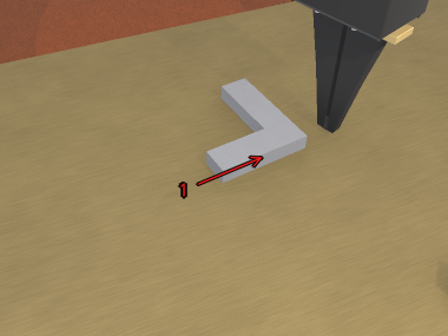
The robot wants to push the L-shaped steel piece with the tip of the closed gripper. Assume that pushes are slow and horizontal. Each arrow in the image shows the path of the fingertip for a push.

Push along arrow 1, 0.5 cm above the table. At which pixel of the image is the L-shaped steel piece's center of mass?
(255, 129)

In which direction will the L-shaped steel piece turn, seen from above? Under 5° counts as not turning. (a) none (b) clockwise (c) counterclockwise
c
